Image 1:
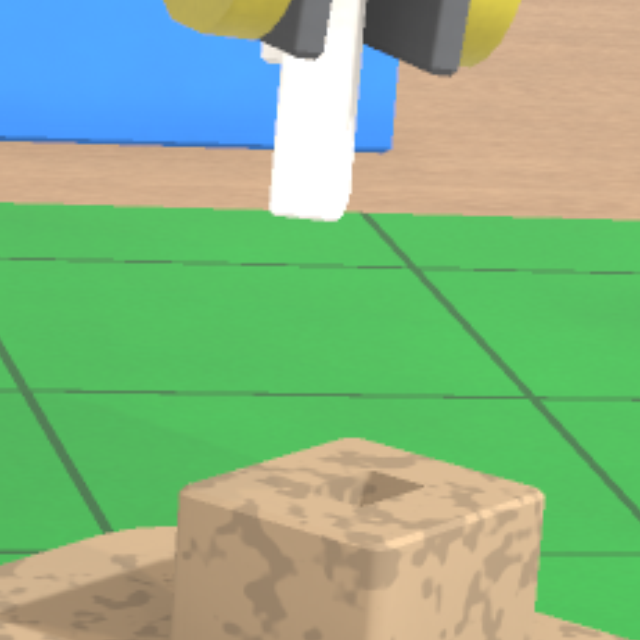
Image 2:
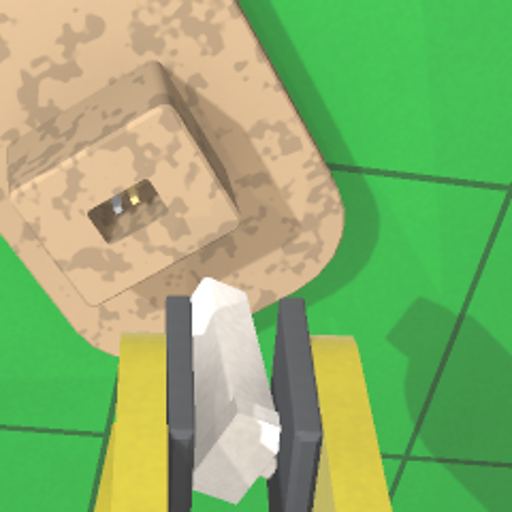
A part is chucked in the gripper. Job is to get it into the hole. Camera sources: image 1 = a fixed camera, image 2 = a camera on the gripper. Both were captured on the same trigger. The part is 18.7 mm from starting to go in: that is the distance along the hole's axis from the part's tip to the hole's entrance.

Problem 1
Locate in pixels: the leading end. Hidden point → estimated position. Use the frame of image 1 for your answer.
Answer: (309, 208)
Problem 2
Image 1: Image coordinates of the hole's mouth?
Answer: (364, 488)
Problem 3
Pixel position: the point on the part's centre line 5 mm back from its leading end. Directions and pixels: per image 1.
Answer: (315, 130)
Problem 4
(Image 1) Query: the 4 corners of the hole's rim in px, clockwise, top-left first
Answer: (301, 490), (368, 469), (427, 486), (361, 507)
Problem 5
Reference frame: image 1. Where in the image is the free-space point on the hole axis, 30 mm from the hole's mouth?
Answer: (401, 31)
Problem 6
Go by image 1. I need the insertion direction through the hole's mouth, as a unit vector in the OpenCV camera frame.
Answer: [-0.11, 0.95, 0.29]
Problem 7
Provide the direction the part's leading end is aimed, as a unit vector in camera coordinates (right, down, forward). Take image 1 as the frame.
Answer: [-0.12, 0.96, 0.26]
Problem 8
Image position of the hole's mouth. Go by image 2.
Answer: (127, 212)
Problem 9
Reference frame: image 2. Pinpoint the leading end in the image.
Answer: (207, 311)
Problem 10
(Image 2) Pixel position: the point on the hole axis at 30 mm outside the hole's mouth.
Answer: (163, 391)
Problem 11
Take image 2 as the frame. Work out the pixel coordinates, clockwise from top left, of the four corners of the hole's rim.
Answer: (85, 212), (147, 177), (170, 212), (109, 246)
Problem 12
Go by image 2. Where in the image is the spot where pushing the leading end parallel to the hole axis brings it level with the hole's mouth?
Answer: (180, 209)
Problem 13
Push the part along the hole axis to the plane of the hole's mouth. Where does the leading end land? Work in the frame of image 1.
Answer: (287, 492)
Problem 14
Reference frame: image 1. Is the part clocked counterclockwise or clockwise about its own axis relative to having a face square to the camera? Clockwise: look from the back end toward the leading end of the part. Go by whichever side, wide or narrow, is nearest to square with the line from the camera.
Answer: clockwise
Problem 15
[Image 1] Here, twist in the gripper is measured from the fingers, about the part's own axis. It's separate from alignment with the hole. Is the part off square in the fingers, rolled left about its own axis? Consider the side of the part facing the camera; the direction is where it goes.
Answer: yes
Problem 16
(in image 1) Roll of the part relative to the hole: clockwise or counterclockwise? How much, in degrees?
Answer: 32 degrees counterclockwise
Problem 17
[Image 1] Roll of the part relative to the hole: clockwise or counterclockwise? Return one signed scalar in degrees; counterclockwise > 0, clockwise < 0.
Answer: 32
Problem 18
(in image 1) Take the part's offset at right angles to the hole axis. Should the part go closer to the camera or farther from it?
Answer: Farther
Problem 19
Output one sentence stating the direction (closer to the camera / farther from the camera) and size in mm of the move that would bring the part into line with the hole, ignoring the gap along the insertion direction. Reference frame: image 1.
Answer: Move it 2 mm farther from the camera.
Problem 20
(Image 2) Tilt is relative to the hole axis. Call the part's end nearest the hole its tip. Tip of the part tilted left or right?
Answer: Right
